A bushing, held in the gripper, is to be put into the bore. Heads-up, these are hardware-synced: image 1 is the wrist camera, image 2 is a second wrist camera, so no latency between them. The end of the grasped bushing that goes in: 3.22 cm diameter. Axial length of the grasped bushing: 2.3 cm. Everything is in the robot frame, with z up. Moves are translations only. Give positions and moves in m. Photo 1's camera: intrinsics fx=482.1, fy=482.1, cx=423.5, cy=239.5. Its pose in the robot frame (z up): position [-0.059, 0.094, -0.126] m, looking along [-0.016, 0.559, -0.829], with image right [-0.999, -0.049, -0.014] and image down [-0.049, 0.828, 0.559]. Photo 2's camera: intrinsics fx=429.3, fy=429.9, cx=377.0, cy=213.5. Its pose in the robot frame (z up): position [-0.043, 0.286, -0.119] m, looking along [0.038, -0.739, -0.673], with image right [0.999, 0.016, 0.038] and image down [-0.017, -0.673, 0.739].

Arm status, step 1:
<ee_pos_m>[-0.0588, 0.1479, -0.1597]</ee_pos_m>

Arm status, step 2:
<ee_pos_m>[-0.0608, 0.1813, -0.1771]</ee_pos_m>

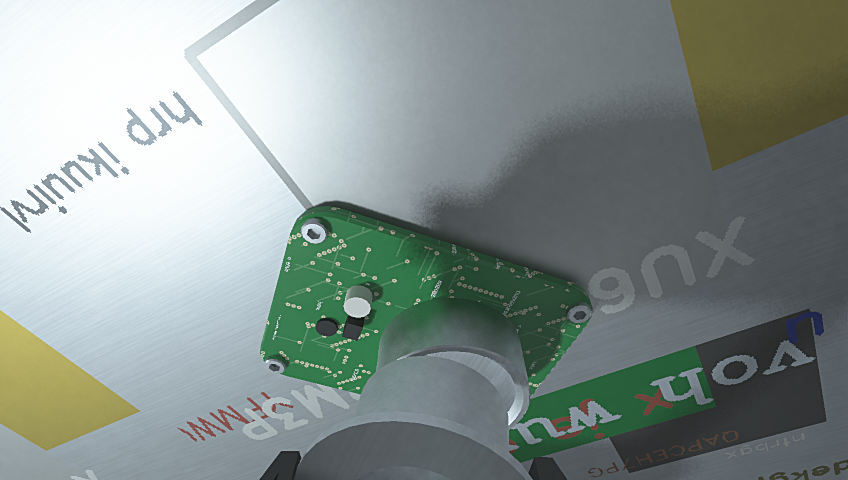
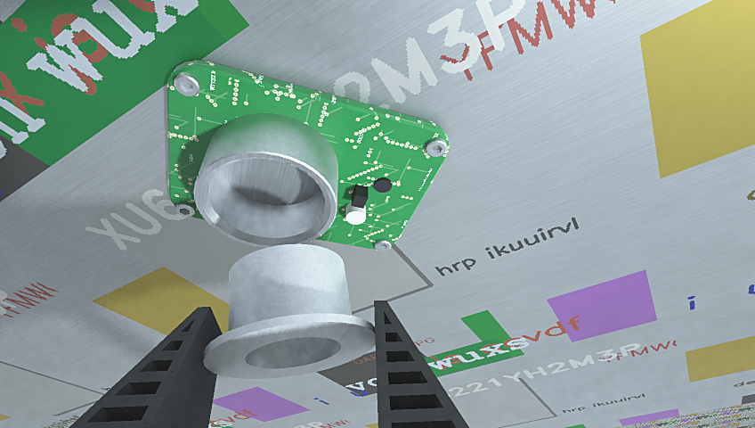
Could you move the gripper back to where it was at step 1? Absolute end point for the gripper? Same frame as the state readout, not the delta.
[-0.0588, 0.1479, -0.1597]
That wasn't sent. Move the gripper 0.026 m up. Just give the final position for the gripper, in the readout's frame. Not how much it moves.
[-0.0608, 0.1813, -0.1511]
